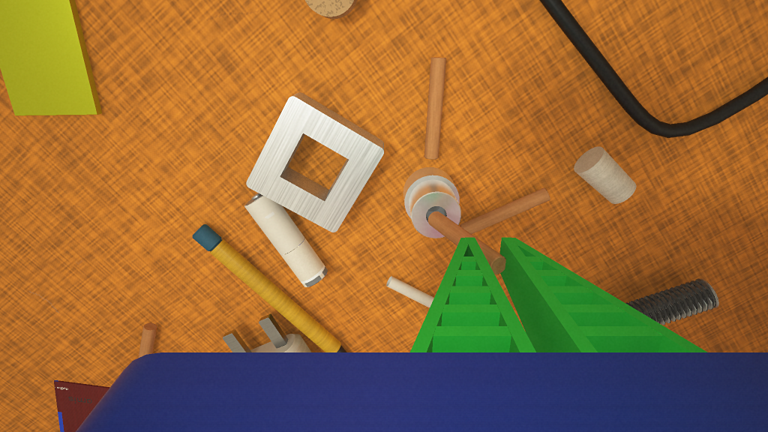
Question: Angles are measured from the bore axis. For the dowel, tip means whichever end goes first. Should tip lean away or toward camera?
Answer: away
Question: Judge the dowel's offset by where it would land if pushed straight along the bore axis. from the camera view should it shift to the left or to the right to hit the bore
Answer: to the right
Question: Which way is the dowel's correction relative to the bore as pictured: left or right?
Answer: Right
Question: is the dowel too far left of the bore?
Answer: yes
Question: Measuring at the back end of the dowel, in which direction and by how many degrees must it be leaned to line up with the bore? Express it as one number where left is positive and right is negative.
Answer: +21°
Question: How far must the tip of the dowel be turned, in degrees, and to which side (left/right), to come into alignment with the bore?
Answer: 21 degrees, right
